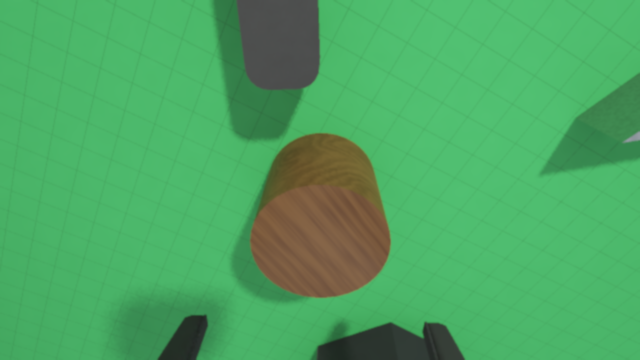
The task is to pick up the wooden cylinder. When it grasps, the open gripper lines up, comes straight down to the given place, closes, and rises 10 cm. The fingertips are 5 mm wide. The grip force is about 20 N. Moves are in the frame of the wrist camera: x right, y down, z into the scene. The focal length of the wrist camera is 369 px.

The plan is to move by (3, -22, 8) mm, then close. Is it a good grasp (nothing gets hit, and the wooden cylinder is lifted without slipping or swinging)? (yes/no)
yes
